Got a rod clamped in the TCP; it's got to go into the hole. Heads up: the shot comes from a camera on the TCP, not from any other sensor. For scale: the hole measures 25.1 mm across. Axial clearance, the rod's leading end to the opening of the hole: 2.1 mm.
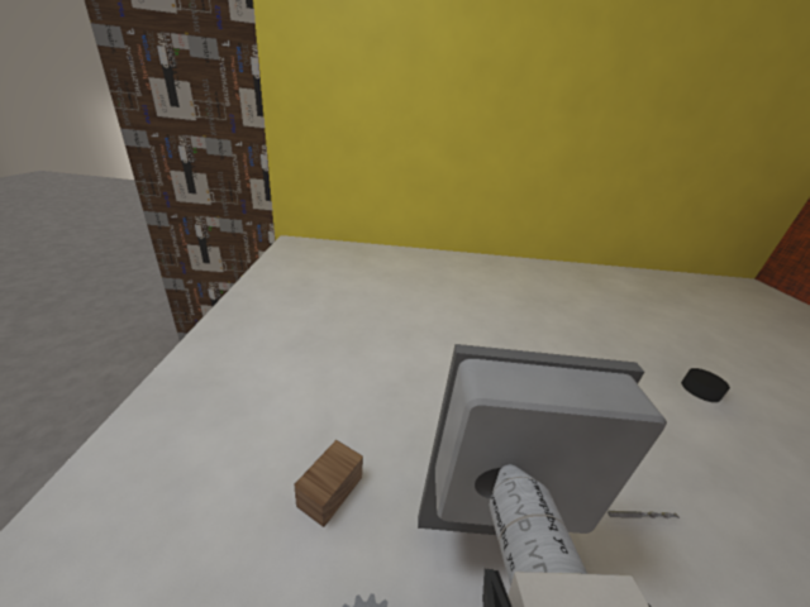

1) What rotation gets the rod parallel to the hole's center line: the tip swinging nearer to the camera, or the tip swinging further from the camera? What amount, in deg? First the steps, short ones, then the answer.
If it were straight, the rod would be seen about 57° from end-on
It's seen about 50° from end-on
Its rear end leans 57 - 50 = 7° nearer to the camera, so its tip points further from the camera
=> 7° nearer
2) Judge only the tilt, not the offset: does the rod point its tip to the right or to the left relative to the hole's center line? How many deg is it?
5° left
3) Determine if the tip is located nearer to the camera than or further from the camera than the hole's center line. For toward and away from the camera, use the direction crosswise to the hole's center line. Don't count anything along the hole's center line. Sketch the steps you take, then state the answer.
Tip at [509, 472], hole at [501, 484]
Gap along the axis ≈ 2.1 mm
Pushed straight in, it lands at [507, 468]
Its miss has a component of 15.4 px nearer to the camera
Scale that way ≈ 1.35 px/mm
Offset = 15.4 / 1.35 = 11.4 mm
=> nearer
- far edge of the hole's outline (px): [505, 499]
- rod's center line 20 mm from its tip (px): [524, 514]
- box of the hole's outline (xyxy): [474, 467, 528, 500]
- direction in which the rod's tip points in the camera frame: [-0.01, -0.36, 0.93]
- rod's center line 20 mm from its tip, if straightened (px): [520, 519]
